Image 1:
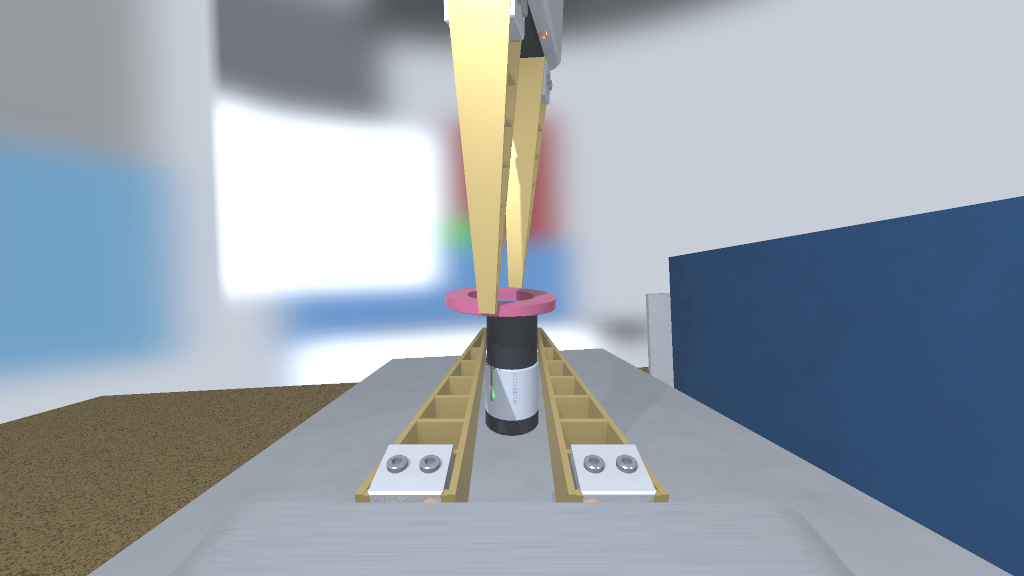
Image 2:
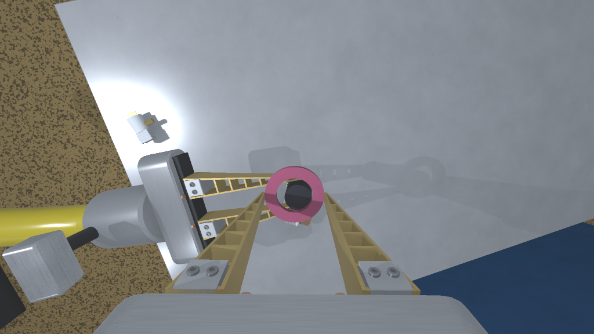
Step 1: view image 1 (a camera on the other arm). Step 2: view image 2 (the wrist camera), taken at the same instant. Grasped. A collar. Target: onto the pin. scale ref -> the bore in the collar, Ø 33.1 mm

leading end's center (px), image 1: [501, 304]
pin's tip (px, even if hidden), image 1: [511, 307]
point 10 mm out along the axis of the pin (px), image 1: [511, 287]
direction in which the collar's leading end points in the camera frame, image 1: [-0.03, 0.99, 0.15]
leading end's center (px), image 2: [294, 193]
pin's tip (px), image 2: [298, 197]
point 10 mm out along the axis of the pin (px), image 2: [297, 202]
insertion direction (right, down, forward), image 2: [0.06, -0.25, 0.97]
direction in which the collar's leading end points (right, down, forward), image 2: [-0.01, -0.27, 0.96]
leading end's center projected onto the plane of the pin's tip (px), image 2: [294, 192]
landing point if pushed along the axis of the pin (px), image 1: [501, 308]
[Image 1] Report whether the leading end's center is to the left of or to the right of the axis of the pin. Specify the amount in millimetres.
5.4 mm left
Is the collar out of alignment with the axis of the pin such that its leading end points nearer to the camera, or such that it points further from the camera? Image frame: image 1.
nearer
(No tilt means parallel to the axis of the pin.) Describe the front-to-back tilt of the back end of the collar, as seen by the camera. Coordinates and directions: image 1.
Leaning away from the camera
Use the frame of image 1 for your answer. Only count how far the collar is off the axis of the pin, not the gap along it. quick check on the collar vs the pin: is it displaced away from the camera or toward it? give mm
toward the camera, 2.1 mm
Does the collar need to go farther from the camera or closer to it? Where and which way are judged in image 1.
Farther from the camera, by 2.1 mm.
